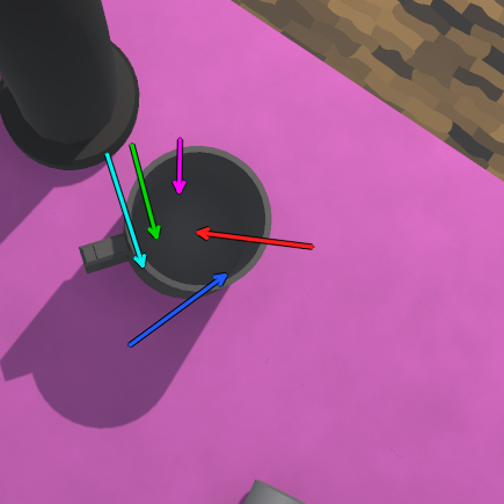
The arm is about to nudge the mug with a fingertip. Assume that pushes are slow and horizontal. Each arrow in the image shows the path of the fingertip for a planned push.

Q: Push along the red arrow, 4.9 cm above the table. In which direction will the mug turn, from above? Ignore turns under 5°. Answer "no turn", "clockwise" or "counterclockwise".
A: no turn
